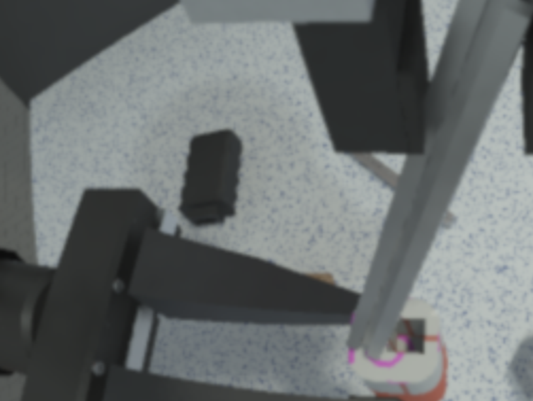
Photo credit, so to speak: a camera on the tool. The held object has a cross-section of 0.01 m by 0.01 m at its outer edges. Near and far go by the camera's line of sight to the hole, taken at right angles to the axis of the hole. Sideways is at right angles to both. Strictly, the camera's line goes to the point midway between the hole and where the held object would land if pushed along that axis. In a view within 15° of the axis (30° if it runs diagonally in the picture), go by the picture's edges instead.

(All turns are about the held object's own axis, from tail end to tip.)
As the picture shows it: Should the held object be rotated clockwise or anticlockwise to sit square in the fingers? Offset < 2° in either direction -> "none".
Anticlockwise
